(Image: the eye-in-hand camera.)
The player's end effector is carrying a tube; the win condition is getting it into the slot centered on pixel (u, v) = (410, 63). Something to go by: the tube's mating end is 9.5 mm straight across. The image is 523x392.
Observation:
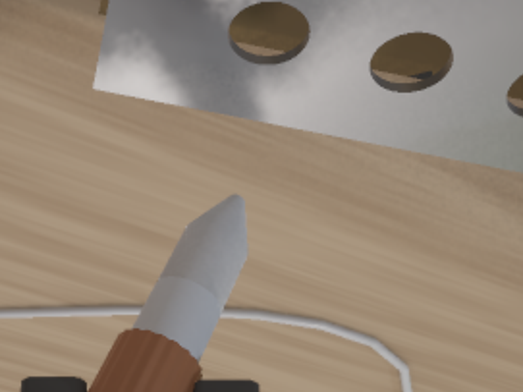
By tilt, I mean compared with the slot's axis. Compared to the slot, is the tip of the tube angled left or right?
Right.

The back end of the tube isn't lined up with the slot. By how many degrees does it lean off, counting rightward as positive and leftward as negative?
-18°

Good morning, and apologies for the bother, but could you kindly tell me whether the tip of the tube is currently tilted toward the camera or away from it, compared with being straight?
Away

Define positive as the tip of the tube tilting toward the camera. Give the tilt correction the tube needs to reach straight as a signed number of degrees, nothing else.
5

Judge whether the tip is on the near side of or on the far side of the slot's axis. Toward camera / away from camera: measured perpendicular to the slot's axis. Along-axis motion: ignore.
Far side

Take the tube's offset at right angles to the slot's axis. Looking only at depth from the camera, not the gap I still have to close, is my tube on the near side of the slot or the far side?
It's on the far side.
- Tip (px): (237, 200)
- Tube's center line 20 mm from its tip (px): (184, 305)
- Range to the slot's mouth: 11.5 cm
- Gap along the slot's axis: 7 mm
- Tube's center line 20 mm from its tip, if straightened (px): (233, 318)
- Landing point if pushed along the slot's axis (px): (238, 161)
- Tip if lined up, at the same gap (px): (416, 105)
